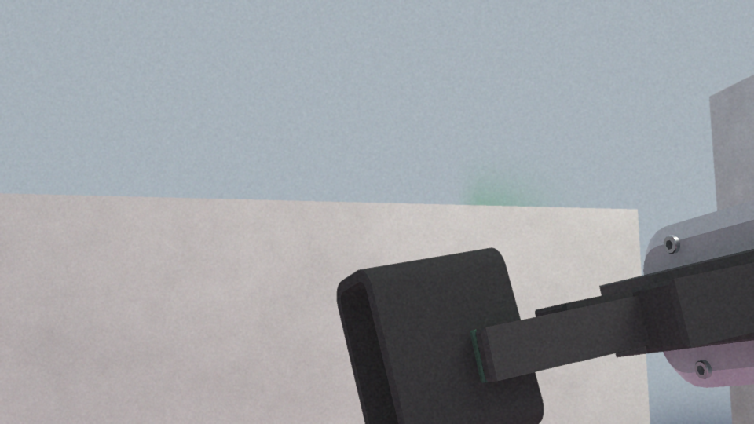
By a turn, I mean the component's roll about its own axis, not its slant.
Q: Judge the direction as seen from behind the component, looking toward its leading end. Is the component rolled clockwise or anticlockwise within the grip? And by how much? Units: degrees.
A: Clockwise, 5°

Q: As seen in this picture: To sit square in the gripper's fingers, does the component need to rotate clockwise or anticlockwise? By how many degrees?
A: Clockwise, 5°

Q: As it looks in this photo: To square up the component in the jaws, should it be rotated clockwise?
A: Yes
